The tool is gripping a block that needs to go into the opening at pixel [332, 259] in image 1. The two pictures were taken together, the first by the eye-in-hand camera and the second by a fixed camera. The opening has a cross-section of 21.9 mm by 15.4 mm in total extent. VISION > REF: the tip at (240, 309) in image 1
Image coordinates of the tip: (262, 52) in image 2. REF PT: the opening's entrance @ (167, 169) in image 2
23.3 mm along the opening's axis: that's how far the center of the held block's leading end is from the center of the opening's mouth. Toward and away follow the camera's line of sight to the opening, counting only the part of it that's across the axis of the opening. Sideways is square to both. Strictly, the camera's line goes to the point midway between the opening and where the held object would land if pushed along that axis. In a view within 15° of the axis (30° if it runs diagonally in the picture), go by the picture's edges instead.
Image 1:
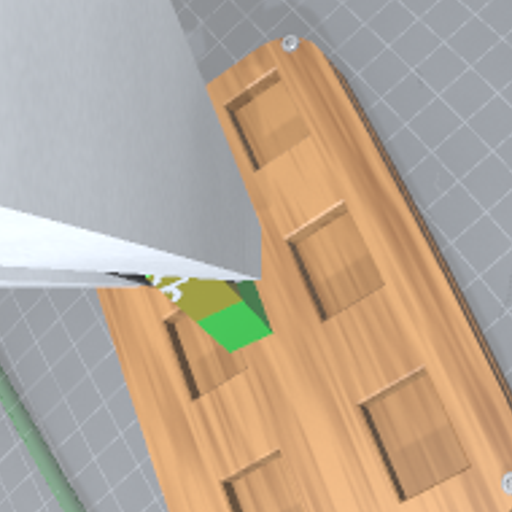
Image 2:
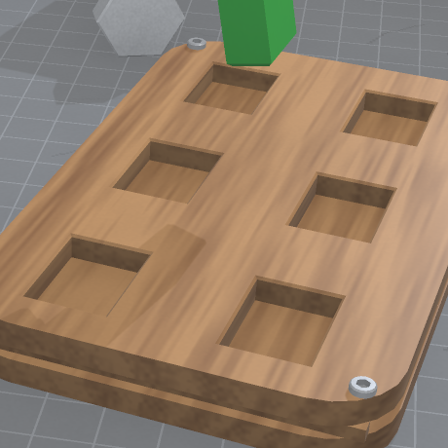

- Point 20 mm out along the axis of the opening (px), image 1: (288, 229)
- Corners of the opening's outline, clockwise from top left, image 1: (285, 238), (342, 201), (383, 283), (322, 320)
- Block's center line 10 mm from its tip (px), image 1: (221, 290)
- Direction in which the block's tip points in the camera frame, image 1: [0.34, 0.27, 0.90]
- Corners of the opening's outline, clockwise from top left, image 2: (150, 139), (221, 153), (186, 202), (111, 186)
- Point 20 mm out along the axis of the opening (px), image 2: (172, 77)
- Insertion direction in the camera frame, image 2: [-0.02, 0.85, 0.52]
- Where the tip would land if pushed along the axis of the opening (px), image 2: (253, 158)
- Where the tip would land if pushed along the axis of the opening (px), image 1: (297, 337)
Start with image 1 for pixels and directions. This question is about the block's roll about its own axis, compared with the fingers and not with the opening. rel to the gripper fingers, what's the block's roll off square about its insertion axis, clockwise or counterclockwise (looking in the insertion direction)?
counterclockwise
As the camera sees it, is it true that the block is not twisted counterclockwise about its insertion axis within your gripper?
No
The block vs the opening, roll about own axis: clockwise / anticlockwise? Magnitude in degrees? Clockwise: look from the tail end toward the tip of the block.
Clockwise, 2°
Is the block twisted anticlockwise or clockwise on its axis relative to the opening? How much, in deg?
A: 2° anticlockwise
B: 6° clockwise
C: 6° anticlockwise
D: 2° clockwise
D
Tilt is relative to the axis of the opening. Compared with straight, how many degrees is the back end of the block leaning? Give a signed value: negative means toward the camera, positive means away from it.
-6°
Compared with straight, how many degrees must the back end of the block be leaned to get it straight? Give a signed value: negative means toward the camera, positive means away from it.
+6°
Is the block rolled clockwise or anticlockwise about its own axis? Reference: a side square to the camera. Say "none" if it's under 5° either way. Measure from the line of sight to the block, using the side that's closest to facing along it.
Clockwise
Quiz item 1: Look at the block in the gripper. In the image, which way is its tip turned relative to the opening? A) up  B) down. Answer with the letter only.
B
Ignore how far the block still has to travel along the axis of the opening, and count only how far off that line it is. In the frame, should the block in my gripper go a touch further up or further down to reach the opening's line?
up
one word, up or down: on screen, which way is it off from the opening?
down
